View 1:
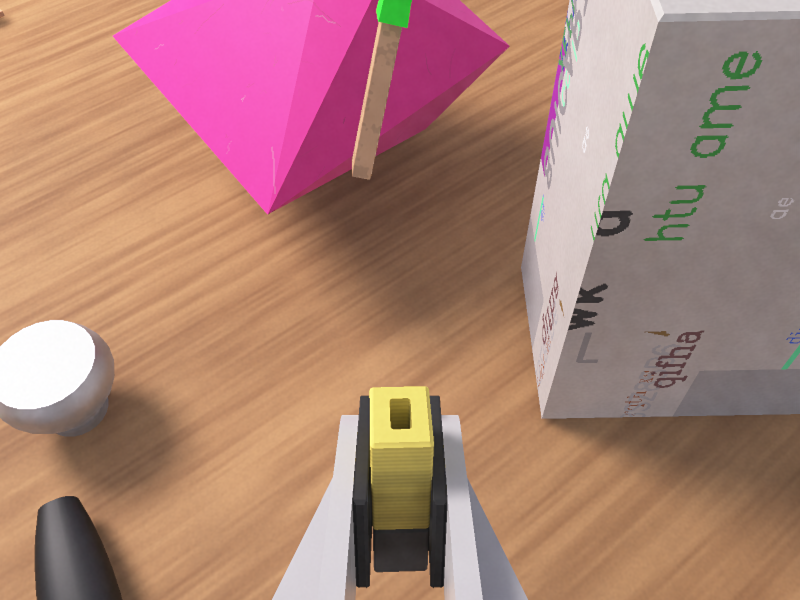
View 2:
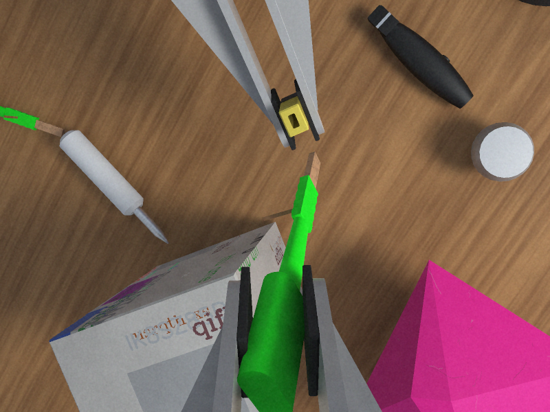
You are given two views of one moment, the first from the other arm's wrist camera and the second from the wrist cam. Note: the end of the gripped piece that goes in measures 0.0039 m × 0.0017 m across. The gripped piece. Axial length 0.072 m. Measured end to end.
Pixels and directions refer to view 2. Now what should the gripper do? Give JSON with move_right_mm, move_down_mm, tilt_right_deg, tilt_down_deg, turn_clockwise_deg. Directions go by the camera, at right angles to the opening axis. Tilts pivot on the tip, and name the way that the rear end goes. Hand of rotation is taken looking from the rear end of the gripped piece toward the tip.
{"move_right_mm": -5.8, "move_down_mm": -4.2, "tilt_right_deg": 7, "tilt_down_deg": -14, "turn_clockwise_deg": 0}
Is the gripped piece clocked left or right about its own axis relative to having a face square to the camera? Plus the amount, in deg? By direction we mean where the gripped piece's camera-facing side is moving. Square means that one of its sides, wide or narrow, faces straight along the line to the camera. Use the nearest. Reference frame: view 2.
33 deg left
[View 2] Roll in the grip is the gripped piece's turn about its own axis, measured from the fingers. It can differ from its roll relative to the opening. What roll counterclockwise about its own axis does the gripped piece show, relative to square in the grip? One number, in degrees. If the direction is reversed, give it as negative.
25
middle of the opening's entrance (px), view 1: (400, 413)
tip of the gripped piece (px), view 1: (360, 171)
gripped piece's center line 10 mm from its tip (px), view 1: (382, 61)
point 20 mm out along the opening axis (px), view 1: (401, 260)
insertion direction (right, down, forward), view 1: [-0.01, 0.78, 0.62]
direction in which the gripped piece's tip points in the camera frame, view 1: [-0.21, 0.86, 0.46]
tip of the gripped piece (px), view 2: (314, 158)
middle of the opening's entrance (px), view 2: (293, 121)
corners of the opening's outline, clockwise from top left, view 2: (287, 115), (294, 112), (300, 126), (293, 129)
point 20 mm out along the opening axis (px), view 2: (293, 136)
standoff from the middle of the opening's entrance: 25.6 mm
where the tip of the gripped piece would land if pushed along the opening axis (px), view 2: (312, 134)
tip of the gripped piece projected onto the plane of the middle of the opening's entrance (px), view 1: (367, 372)
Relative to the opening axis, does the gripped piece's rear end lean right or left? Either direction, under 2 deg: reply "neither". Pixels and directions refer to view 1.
right
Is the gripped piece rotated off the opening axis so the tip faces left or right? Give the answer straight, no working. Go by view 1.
left
